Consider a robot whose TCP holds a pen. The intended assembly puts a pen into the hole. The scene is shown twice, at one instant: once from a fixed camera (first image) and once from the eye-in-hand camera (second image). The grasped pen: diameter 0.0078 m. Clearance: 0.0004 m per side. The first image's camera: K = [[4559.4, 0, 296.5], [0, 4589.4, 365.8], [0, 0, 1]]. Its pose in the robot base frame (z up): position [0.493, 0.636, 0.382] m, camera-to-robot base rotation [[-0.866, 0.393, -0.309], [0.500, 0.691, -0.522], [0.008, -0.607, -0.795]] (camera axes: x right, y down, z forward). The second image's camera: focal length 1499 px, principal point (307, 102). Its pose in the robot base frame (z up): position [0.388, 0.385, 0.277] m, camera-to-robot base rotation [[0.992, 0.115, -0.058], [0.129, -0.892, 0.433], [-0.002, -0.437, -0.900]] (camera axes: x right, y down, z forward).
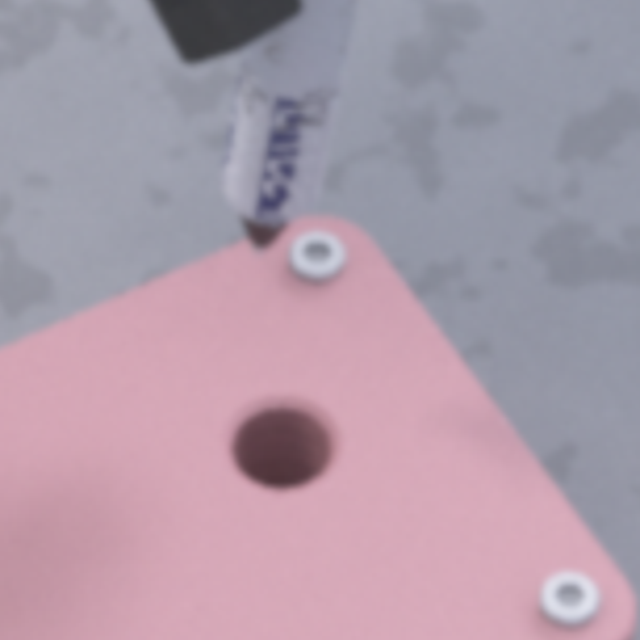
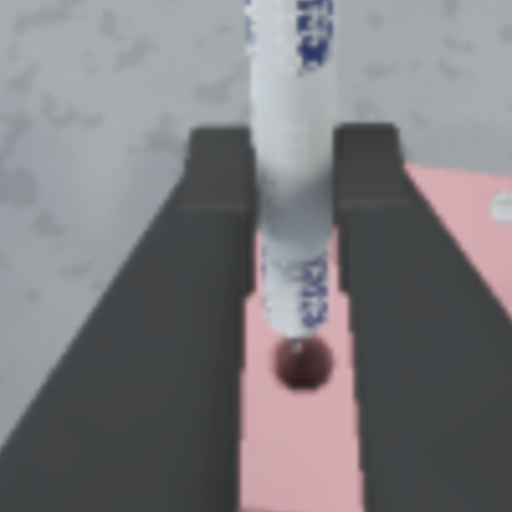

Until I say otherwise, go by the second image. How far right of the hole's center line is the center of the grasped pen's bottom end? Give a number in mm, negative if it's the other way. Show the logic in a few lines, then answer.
Bottom at (297, 347), hole at (303, 360)
Gap along the axis ≈ 20.4 mm
Pushed straight in, it lands at (299, 390)
Its miss has a component of 5.6 px left
Scale that way ≈ 7.34 px/mm
Offset = 5.6 / 7.34 = 0.8 mm
=> -0.8
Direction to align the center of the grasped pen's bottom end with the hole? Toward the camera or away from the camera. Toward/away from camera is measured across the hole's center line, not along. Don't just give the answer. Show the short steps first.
The second image: bottom at (297, 347), hole at (303, 360)
The first image: bottom at (258, 253), hole at (281, 443)
Let g be the gap along the axis, d the offset away from the second image's camera, and s the offset to the right in the second image
s ≈ -0.8 mm
In the second image it looks 1.6 mm out along the axis: 0.28 g + 0.96 d + 0.01 s = 1.6
In the first image it looks 15.1 mm out along the axis: 0.59 g - 0.63 d - 0.51 s = 15.1
Solving: g = 20.4 mm, d = -4.3 mm
=> Away
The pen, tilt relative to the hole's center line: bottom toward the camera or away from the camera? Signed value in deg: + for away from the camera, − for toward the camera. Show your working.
Bottom at (297, 347)
50 mm back along its center line: (293, 119)
If it were straight, that would be at (293, 192)
The difference has a component of 75.4 px away from the camera
At about 9.65 px/mm, that's 75.4 / 9.65 = 7.8 mm
Its rear end leans asin(7.8 / 50) = 9° that way, so its bottom points toward the camera
=> -9
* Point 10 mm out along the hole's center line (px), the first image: (282, 369)
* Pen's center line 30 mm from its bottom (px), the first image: (297, 42)
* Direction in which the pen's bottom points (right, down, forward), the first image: [-0.10, 0.50, 0.86]
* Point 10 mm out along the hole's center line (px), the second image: (303, 339)
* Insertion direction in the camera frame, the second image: [0.00, 0.44, 0.90]
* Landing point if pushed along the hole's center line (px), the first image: (257, 406)
